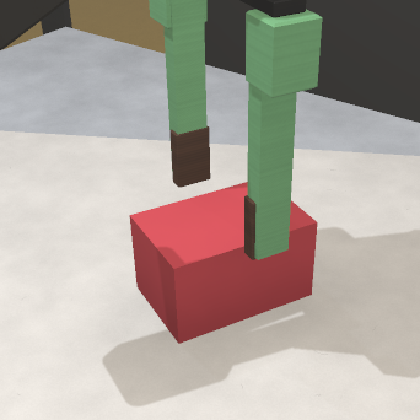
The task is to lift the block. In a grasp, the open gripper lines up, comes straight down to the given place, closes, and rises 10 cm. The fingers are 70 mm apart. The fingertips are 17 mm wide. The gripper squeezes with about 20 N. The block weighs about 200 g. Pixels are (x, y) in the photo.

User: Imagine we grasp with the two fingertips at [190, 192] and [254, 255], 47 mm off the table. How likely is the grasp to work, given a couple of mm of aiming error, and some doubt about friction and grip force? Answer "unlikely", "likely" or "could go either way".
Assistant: could go either way
